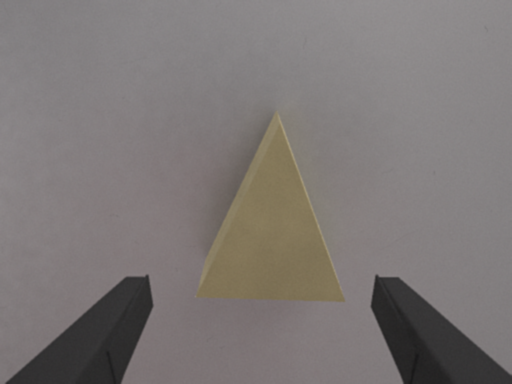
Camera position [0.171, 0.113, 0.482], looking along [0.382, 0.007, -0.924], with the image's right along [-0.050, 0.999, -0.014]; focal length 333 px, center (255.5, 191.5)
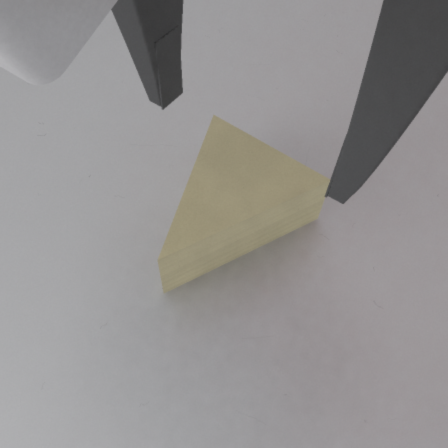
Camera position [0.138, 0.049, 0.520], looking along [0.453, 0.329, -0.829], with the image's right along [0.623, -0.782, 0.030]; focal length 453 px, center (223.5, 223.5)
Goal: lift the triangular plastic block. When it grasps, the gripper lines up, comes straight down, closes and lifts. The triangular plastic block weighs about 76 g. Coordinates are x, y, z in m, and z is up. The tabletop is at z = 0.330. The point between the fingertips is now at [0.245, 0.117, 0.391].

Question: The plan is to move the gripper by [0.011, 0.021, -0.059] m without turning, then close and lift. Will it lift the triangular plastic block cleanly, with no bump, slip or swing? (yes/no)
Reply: no

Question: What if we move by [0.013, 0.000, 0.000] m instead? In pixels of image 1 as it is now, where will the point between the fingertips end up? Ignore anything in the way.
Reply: [259, 319]

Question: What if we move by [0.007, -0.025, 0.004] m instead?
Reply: [186, 312]
